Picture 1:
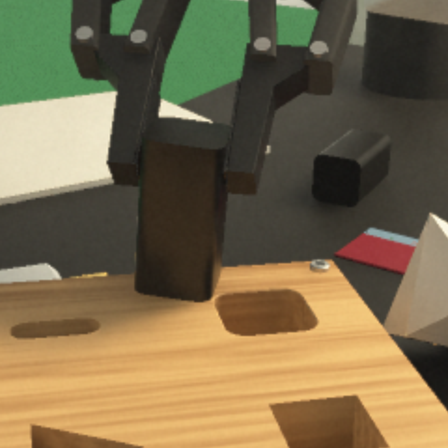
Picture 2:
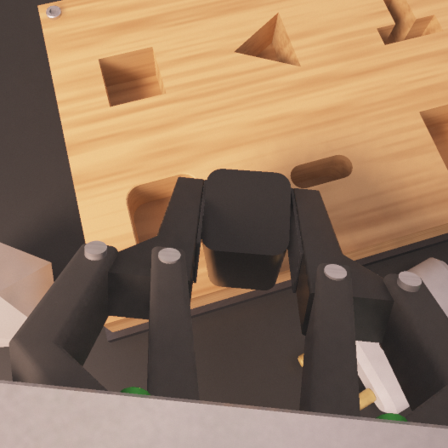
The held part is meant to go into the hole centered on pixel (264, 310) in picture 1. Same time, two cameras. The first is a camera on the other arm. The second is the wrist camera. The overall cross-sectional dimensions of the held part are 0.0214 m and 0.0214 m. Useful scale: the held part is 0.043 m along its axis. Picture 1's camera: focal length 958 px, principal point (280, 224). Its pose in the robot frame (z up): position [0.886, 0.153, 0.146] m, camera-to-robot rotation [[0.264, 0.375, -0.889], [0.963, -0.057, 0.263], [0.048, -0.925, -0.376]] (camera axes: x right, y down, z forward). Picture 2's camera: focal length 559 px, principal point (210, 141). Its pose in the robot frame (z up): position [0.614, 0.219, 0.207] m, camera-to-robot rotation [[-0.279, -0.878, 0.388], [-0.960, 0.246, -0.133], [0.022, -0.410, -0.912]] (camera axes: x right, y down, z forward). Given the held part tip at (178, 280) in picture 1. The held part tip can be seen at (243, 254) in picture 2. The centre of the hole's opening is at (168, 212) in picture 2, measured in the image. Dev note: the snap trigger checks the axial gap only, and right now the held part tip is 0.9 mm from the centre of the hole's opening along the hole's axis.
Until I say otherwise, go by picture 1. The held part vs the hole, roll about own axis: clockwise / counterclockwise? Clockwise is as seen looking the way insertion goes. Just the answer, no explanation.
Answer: clockwise

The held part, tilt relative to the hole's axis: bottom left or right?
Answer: left

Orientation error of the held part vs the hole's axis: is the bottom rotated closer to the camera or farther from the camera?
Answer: farther

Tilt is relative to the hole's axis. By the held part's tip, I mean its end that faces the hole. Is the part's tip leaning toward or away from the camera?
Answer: It's leaning away from the camera.

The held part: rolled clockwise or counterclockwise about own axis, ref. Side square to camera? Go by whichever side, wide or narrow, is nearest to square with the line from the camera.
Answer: clockwise

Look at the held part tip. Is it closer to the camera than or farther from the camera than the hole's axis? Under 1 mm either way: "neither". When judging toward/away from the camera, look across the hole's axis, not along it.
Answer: farther

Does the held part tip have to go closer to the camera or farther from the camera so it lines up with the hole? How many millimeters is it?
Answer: 15.2 mm closer
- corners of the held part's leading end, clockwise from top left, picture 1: (149, 258), (222, 269), (209, 304), (130, 292)
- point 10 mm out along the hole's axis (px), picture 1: (266, 276)
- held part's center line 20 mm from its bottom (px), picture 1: (183, 214)
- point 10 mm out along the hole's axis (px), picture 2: (167, 203)
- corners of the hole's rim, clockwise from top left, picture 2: (123, 188), (194, 170), (214, 238), (140, 258)
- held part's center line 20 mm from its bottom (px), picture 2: (244, 236)
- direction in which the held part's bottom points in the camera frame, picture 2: [0.04, 0.43, 0.90]
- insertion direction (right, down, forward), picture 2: [-0.02, 0.41, 0.91]
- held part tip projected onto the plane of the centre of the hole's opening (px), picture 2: (243, 255)
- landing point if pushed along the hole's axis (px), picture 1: (178, 283)

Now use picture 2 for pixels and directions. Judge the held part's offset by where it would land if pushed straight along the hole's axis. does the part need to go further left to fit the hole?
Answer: yes

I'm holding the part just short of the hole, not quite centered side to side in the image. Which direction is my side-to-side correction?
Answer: Leftward.
